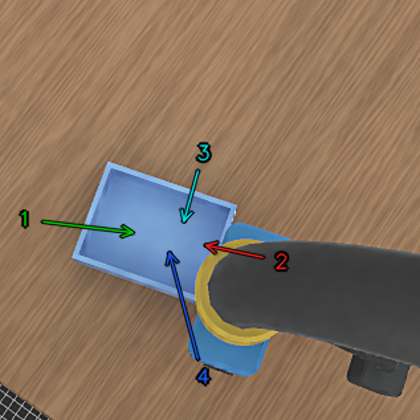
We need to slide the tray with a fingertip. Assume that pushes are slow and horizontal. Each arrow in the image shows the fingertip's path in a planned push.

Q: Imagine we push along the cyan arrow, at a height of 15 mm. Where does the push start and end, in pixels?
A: From (198, 170) to (183, 221)

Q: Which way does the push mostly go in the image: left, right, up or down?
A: down

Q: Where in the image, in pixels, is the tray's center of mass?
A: (156, 235)

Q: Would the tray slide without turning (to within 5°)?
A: No.
